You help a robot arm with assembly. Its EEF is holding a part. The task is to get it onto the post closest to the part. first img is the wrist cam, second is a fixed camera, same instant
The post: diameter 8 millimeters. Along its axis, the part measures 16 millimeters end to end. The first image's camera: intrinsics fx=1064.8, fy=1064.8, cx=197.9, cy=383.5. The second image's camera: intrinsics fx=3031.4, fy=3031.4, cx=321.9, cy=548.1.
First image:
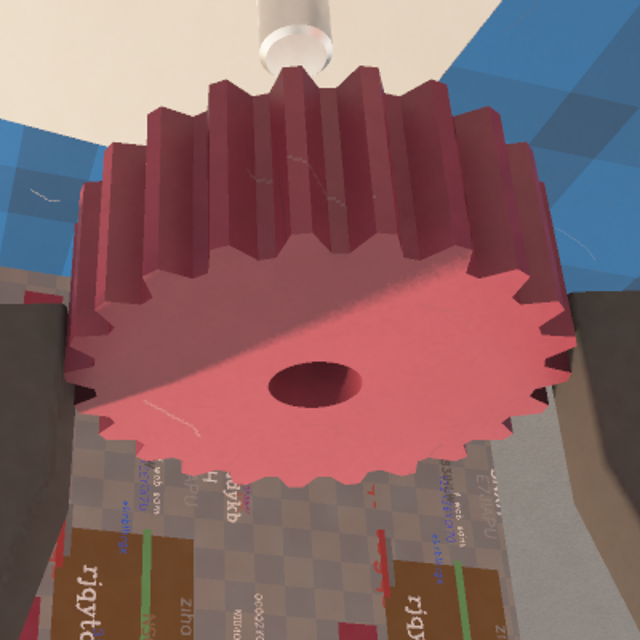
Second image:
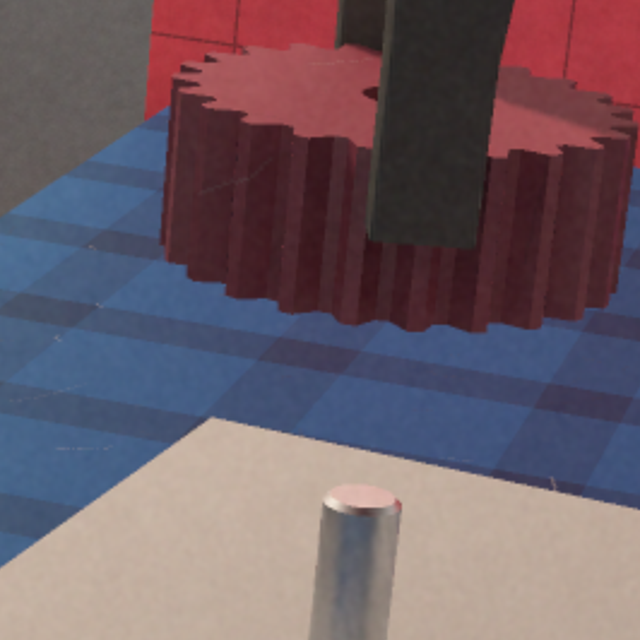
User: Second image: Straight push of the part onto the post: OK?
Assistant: Yes. It's lined up and straight, so slide it straight on.

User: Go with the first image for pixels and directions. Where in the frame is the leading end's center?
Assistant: [306, 237]

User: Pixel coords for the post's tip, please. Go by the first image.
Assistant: [296, 57]

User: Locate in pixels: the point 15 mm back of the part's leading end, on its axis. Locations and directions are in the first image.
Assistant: [314, 371]

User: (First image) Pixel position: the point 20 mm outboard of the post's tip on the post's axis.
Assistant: [305, 203]

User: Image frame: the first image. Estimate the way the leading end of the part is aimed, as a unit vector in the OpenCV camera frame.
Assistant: [0.00, -0.87, 0.49]

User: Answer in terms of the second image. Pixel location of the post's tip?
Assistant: [363, 496]

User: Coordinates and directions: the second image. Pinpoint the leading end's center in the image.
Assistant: [388, 262]

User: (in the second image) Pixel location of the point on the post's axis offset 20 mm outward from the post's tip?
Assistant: [383, 305]

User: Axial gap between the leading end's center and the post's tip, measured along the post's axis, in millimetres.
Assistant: 24.3 mm

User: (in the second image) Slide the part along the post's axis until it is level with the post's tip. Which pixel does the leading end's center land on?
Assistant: [362, 495]

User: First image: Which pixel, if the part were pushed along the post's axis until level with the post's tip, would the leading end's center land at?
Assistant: [294, 57]
